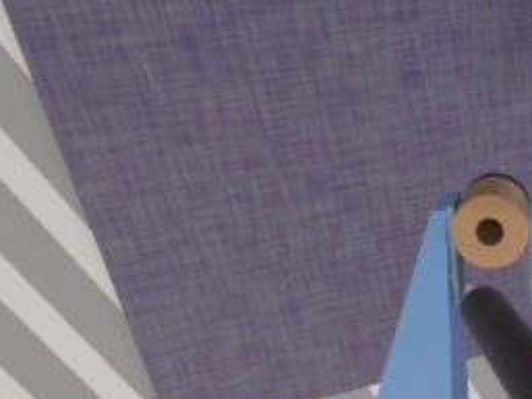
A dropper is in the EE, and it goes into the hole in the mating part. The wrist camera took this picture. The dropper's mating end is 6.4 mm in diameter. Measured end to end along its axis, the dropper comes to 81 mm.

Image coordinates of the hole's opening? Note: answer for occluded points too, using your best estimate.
(489, 232)

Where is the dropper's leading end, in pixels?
(467, 286)

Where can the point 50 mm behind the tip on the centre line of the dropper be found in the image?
(520, 360)

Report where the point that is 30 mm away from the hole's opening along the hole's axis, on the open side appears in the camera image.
(478, 272)

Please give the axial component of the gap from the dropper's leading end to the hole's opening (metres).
0.0302 m

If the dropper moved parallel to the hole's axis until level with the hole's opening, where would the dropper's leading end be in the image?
(480, 244)

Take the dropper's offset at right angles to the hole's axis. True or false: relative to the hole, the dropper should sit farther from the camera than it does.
False

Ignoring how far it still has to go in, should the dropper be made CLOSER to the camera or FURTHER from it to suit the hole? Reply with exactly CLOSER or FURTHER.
CLOSER

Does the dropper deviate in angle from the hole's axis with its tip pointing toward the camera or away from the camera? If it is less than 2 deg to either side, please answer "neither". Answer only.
Away

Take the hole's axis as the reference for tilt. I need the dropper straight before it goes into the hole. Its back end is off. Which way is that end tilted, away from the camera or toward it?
Toward the camera.

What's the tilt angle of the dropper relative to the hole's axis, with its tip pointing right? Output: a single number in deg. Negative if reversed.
-13

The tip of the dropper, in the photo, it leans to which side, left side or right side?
left
